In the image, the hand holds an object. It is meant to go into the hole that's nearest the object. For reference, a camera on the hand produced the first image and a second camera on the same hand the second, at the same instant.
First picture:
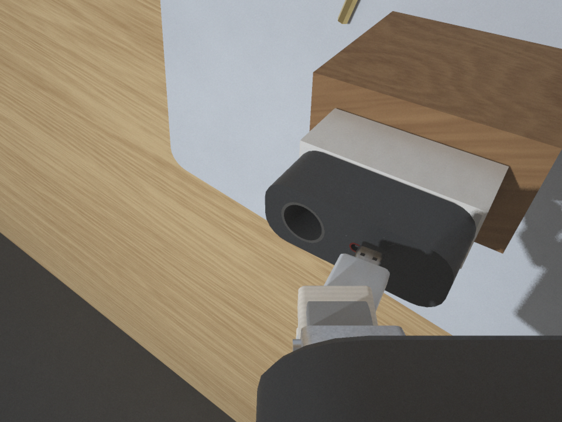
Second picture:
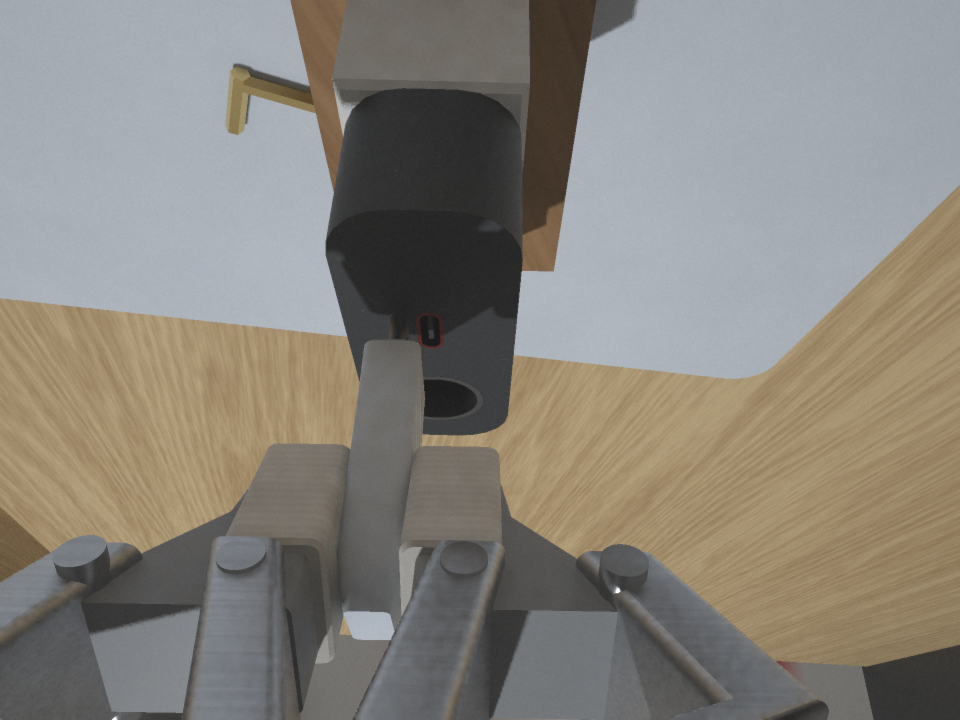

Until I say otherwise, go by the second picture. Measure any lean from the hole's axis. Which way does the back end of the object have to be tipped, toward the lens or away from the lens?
Away from the lens
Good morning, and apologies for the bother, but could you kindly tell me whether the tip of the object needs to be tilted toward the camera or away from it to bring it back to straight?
Toward
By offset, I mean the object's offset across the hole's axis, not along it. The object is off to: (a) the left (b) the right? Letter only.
a
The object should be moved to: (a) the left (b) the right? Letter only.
b
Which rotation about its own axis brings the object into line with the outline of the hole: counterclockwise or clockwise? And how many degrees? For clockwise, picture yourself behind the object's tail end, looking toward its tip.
0 degrees
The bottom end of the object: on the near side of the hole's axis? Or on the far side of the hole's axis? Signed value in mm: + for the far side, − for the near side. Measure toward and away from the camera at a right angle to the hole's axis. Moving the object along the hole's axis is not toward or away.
-3
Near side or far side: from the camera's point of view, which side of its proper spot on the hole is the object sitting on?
Near side
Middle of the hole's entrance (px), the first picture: (363, 251)
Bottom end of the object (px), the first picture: (371, 251)
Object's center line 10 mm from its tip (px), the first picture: (360, 276)
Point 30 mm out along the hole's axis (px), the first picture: (314, 323)
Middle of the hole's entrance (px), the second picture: (430, 331)
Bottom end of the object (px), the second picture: (400, 331)
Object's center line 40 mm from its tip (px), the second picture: (372, 605)
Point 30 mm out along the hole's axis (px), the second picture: (416, 525)
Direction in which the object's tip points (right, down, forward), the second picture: [0.01, -0.80, 0.60]
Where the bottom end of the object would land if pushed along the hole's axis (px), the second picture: (401, 319)
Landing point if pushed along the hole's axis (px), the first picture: (374, 247)
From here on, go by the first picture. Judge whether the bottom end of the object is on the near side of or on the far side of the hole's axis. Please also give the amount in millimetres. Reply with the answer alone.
Near side, 5 mm
